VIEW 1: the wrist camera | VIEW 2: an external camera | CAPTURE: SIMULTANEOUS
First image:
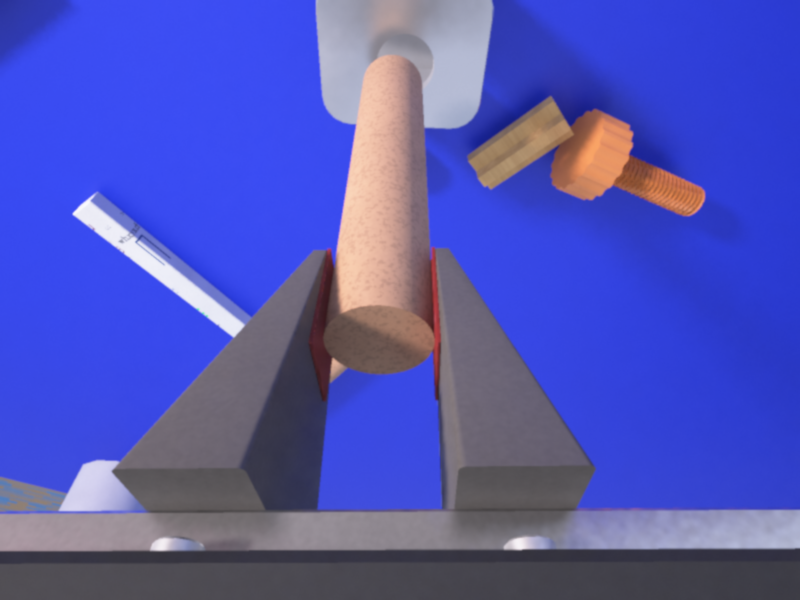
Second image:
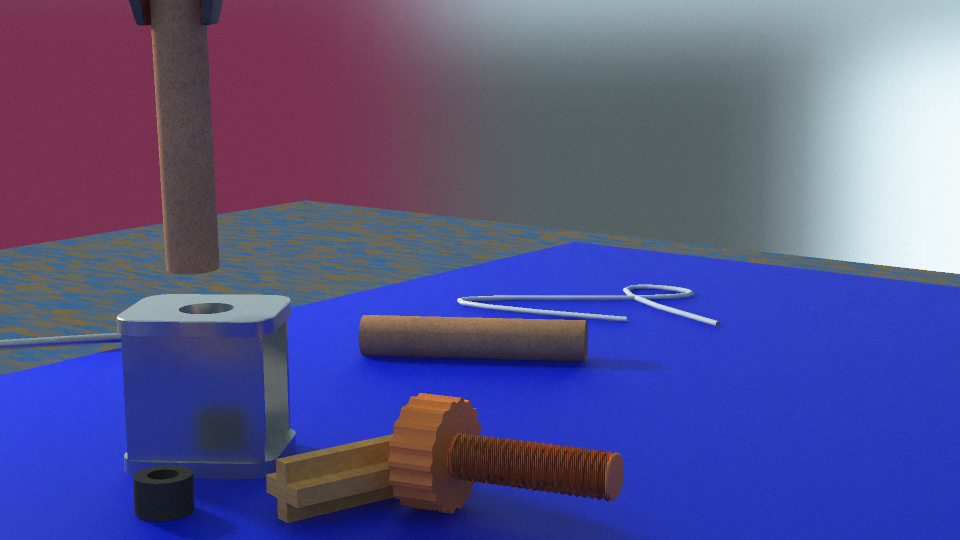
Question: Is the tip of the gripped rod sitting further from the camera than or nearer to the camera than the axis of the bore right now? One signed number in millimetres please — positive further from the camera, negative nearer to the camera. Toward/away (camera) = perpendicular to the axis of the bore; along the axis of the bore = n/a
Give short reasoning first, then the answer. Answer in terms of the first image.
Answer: The first image: tip at (392, 86), bore at (405, 65)
The second image: tip at (193, 268), bore at (206, 308)
Let g be the gap along the axis, d the offset away from the first image's camera, and s the offset to the right in the first image
s ≈ -3.9 mm
In the first image it looks 5.9 mm out along the axis: 0.29 g + 0.96 d + 0.03 s = 5.9
In the second image it looks 14.8 mm out along the axis: 0.98 g - 0.19 d - 0.06 s = 14.8
Solving: g = 15.2 mm, d = 1.7 mm
Final answer: +1.7
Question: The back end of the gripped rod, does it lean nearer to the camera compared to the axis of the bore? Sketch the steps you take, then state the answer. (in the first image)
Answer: Tip at (392, 86)
50 mm back along its center line: (388, 169)
If it were straight, that would be at (387, 157)
The difference has a component of 11.7 px further from the camera
At about 3.71 px/mm, that's 11.7 / 3.71 = 3.2 mm
Its back end leans asin(3.2 / 50) = 4° that way, so its tip points nearer to the camera
Final answer: No
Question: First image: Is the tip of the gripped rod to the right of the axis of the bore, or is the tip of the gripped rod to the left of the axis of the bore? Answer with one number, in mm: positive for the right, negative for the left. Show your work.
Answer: Tip at (392, 86), bore at (405, 65)
Gap along the axis ≈ 15.2 mm
Pushed straight in, it lands at (393, 70)
Its miss has a component of 11.2 px to the left
Scale that way ≈ 2.9 px/mm
Offset = 11.2 / 2.9 = 3.9 mm
Final answer: -3.9
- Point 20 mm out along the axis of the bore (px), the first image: (404, 86)
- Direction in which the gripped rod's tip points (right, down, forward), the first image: [0.00, -0.73, 0.69]
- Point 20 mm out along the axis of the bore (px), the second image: (204, 254)
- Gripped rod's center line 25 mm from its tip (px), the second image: (189, 200)
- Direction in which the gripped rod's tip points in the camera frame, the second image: [0.01, 0.97, 0.24]
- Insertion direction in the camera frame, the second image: [0.01, 0.98, 0.18]
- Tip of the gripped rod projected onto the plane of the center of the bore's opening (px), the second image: (194, 309)
